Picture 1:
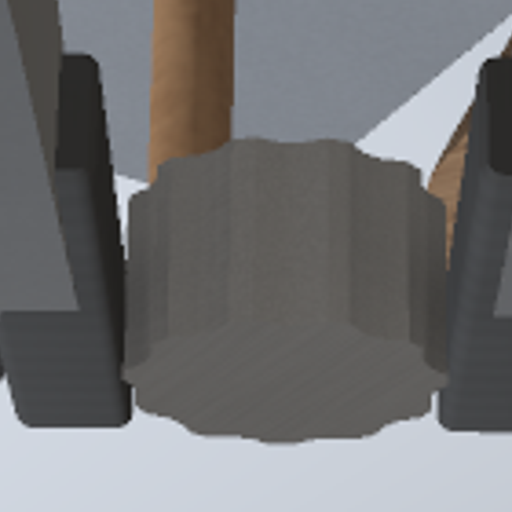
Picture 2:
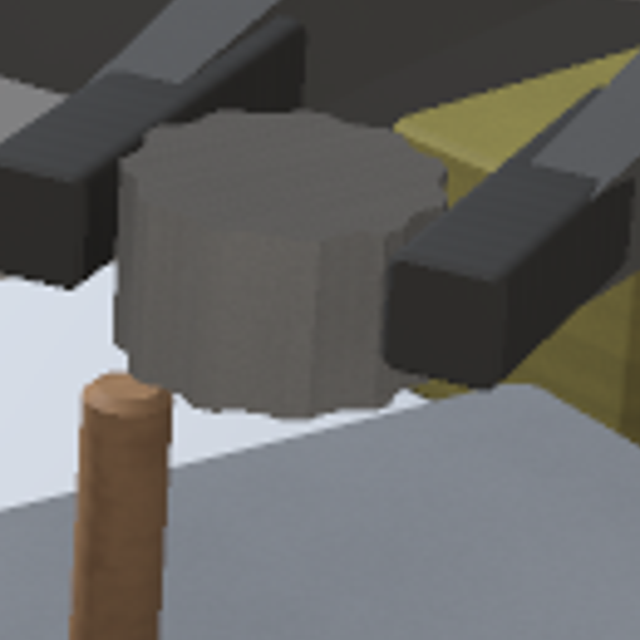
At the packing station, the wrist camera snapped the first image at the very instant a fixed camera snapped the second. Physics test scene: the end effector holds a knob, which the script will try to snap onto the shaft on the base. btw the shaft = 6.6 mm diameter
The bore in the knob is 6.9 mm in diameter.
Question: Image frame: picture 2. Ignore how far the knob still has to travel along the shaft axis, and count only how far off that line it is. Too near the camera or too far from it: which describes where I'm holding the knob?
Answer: Too far from it.
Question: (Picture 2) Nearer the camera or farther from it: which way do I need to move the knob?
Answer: Nearer the camera.
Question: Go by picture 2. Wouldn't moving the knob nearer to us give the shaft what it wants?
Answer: Yes
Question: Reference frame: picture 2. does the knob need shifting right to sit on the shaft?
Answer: no
